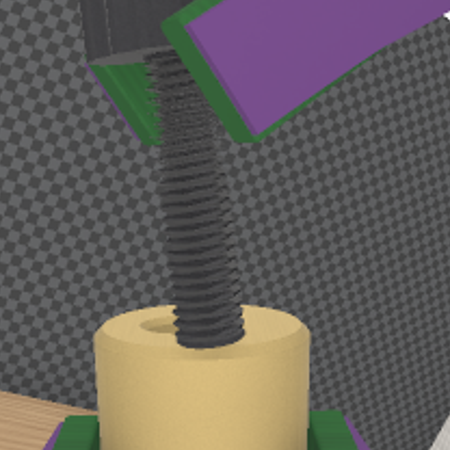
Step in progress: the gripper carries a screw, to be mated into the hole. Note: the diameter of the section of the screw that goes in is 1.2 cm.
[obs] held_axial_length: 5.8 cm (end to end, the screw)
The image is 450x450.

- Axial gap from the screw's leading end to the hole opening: 0.7 mm
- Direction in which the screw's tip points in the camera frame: [0.10, 0.92, 0.38]
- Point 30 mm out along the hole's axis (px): (177, 160)
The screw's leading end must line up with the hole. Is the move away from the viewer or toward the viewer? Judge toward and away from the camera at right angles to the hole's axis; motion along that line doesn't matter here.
Away
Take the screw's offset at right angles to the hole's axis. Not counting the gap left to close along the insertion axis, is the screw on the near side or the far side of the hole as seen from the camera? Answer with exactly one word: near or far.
near
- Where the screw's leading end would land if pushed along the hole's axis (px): (211, 342)
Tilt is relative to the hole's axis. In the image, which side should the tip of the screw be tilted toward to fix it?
Left
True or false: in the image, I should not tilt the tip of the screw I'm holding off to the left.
False
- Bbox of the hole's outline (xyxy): [146, 316, 215, 332]
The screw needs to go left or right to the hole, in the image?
Left
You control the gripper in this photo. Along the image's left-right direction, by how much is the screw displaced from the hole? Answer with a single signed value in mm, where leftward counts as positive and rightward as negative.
-5.2 mm
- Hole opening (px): (180, 324)
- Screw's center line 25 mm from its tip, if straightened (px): (209, 188)
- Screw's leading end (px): (211, 338)
